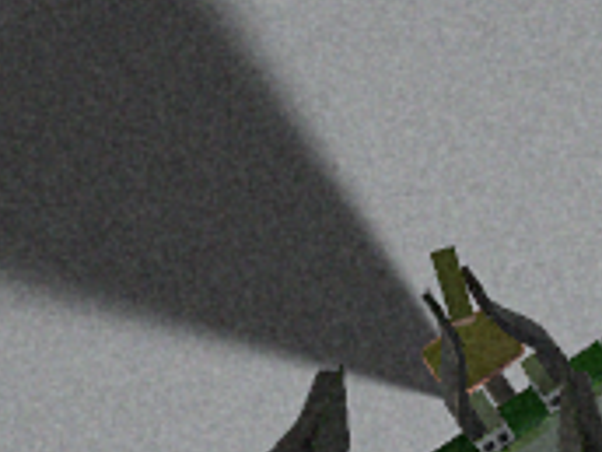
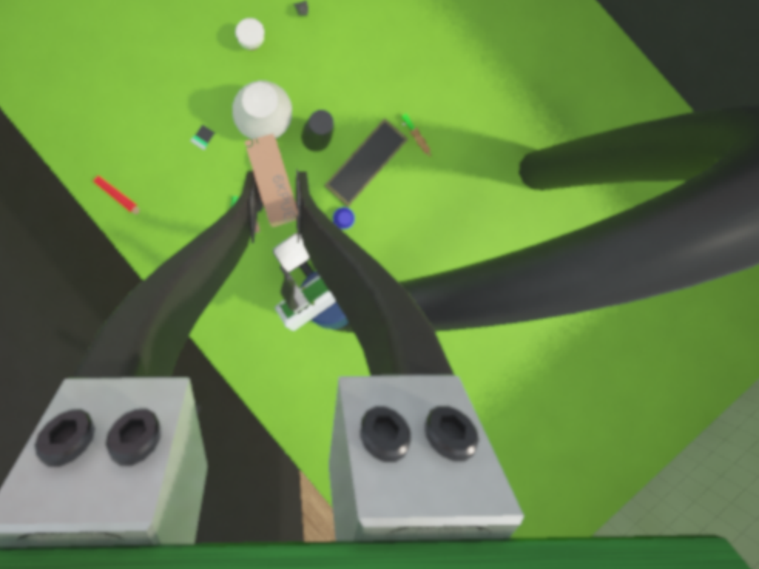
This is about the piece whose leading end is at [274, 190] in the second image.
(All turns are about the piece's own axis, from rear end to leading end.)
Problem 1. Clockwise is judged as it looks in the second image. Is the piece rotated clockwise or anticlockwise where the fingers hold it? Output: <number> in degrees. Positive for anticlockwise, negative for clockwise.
+17

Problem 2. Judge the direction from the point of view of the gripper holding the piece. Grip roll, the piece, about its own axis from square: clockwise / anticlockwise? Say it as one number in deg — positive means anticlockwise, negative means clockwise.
+17

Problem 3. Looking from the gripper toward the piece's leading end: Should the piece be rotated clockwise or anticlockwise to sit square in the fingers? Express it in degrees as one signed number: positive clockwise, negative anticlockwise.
+17

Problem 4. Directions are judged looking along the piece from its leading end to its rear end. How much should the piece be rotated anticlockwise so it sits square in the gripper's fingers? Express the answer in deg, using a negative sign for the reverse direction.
+17
